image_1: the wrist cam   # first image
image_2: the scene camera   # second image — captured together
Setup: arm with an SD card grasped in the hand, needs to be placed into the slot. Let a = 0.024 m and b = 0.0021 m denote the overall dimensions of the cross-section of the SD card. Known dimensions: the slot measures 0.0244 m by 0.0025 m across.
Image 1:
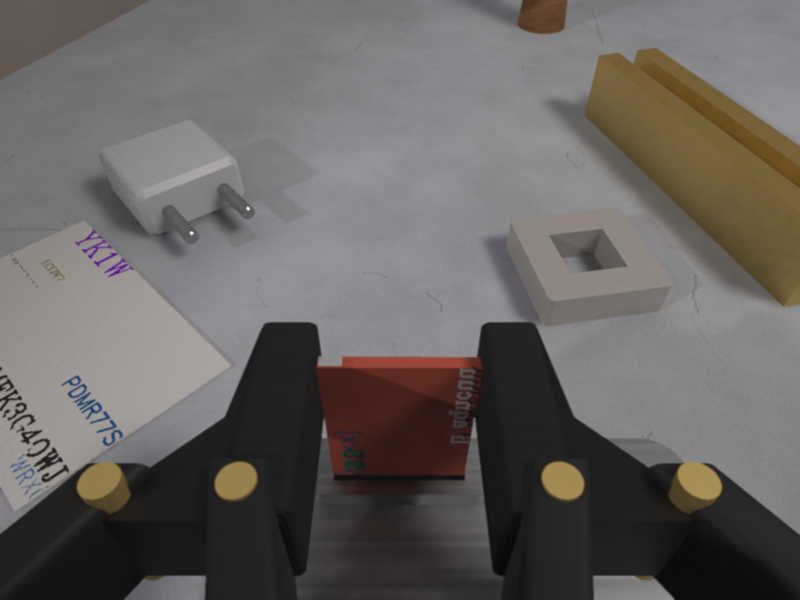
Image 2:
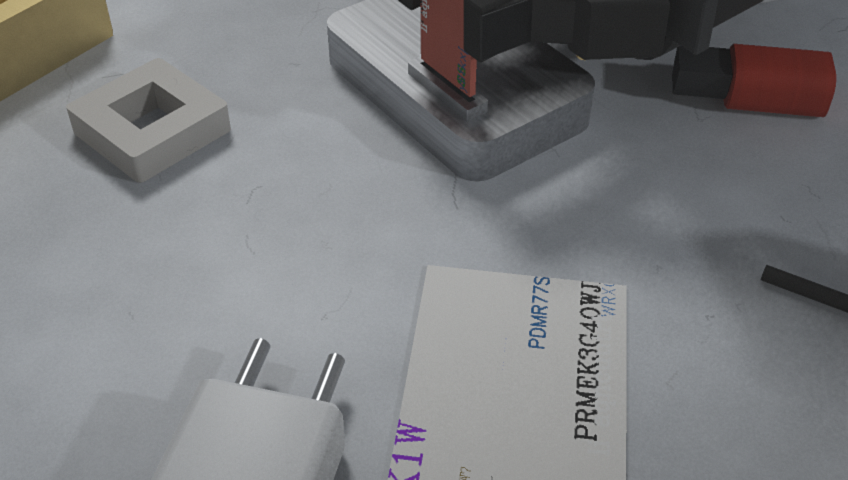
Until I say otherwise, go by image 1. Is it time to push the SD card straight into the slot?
Yes. It's lined up and straight, so slide it straight in.
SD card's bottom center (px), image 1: (398, 470)
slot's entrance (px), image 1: (399, 474)
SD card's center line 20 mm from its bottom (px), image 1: (399, 408)
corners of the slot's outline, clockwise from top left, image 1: (334, 468), (464, 468), (465, 480), (333, 480)
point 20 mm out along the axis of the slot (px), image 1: (399, 415)
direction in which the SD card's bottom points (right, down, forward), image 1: [0.00, 0.71, 0.71]
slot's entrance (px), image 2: (447, 80)
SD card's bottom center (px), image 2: (447, 76)
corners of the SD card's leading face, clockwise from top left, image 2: (420, 59), (426, 56), (475, 94), (469, 97)
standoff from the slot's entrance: 2 mm
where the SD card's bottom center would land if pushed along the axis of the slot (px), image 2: (447, 81)
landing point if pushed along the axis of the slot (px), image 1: (398, 474)
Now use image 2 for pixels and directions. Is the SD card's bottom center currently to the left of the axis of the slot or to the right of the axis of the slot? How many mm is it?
0 mm
